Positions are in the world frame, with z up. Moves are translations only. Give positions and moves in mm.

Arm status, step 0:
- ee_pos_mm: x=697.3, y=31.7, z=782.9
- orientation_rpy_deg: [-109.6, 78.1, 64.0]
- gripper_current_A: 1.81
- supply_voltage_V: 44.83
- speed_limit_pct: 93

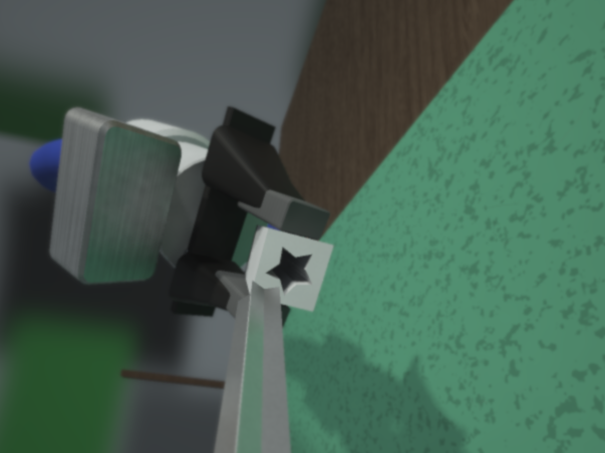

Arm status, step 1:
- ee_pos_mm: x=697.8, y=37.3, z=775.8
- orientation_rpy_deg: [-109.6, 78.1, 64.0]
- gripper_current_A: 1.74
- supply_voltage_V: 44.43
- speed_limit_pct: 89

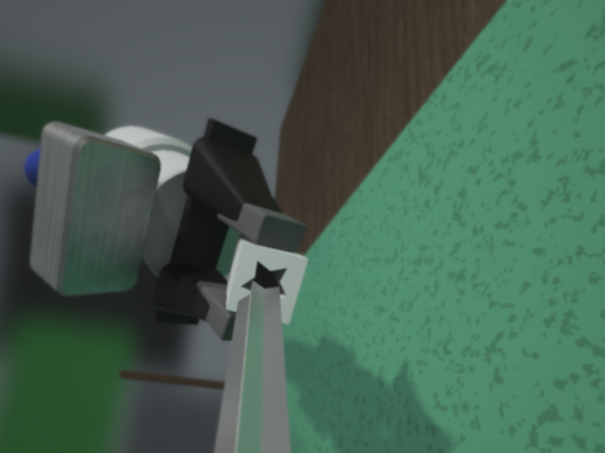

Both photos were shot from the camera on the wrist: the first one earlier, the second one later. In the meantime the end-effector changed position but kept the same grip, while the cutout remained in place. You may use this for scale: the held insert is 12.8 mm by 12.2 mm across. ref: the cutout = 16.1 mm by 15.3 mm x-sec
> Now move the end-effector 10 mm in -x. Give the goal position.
x=687.8, y=37.3, z=775.8
